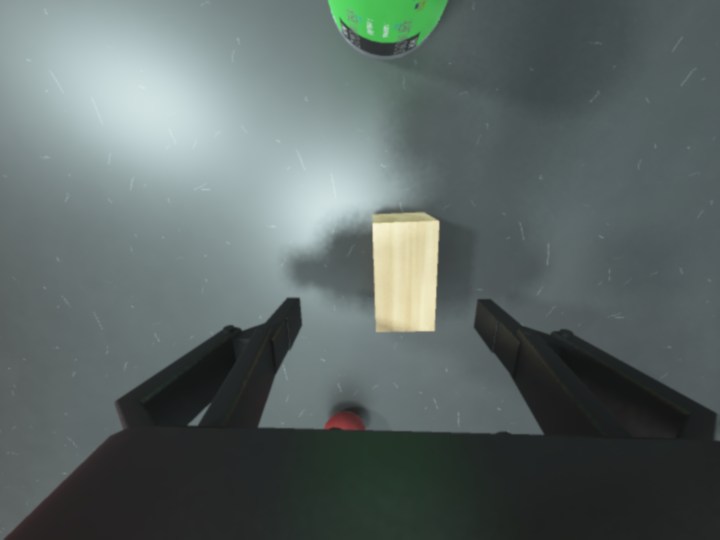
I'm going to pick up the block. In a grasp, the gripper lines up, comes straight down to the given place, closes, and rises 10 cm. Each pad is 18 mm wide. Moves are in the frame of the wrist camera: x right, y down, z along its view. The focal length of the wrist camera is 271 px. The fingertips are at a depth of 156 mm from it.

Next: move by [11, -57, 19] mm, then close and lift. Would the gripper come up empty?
No
